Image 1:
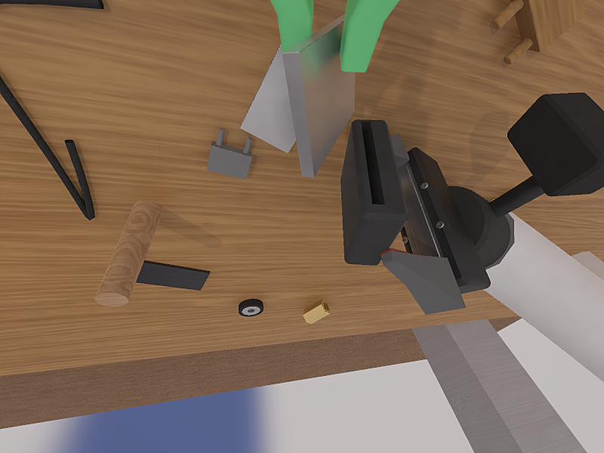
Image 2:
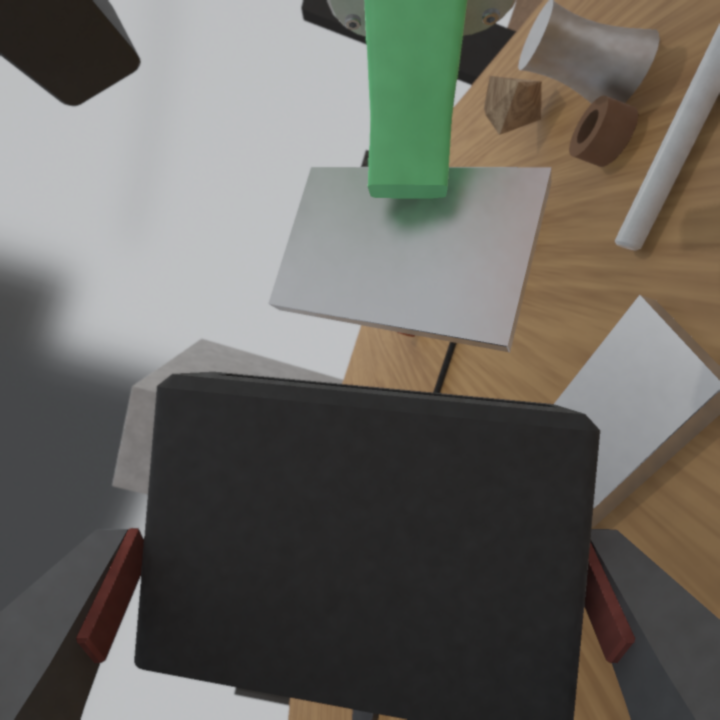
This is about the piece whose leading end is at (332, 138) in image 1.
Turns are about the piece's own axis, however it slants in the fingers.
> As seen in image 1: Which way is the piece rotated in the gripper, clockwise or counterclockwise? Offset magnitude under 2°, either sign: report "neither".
clockwise
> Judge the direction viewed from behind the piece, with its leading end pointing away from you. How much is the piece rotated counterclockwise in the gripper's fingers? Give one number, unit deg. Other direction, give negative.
-20
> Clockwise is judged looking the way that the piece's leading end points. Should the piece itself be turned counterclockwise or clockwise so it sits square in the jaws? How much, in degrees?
counterclockwise, 20°
